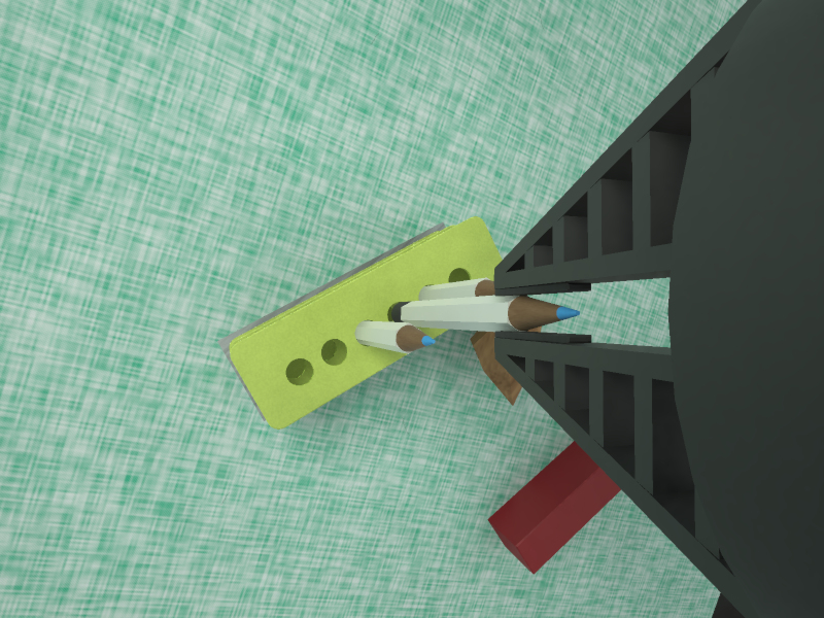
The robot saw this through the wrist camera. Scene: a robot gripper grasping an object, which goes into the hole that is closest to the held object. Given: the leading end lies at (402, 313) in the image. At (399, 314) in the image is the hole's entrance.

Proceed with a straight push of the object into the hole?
Yes. It's lined up and straight, so slide it straight in.
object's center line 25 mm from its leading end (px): (426, 313)
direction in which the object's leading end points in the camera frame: [-0.32, 0.01, 0.95]
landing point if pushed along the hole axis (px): (400, 313)
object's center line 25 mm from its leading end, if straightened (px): (426, 313)
